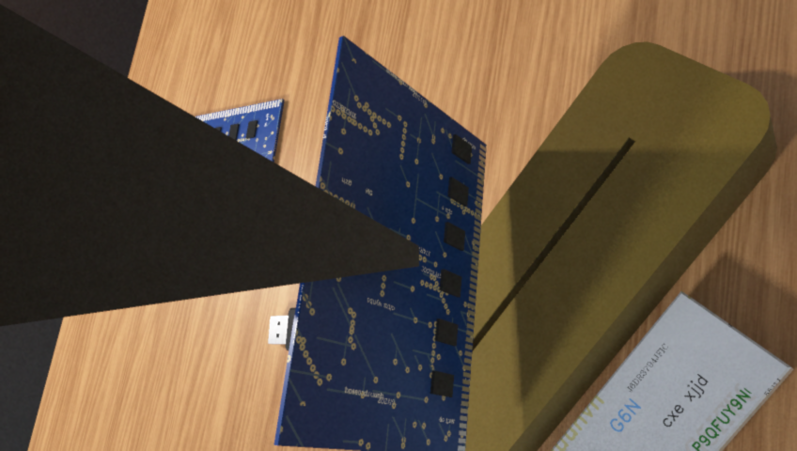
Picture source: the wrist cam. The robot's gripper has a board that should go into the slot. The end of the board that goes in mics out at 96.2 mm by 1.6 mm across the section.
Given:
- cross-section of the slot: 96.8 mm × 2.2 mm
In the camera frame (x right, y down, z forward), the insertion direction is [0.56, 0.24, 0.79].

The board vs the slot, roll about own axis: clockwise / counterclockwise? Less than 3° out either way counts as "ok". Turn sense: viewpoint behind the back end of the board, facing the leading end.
Counterclockwise
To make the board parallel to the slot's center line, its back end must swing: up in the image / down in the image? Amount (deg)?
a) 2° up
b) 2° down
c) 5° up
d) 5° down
b
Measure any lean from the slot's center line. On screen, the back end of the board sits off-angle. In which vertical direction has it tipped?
Up
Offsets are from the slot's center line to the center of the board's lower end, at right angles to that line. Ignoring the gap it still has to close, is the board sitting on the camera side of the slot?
No
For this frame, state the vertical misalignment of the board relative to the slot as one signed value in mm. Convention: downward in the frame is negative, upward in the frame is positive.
-11.6 mm
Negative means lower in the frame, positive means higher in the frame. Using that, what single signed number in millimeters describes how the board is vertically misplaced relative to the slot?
-11.6 mm
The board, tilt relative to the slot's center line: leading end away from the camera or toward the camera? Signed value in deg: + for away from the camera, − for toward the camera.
-6
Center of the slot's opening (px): (531, 270)
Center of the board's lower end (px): (474, 288)
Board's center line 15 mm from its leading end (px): (446, 276)
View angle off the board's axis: 35°
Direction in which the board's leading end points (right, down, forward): [0.62, 0.30, 0.72]
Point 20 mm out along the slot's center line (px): (503, 257)
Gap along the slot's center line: 8.6 mm
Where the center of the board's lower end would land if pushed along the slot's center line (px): (487, 293)
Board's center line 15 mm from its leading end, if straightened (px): (450, 280)
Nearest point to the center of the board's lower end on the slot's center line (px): (519, 264)
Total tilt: 7°
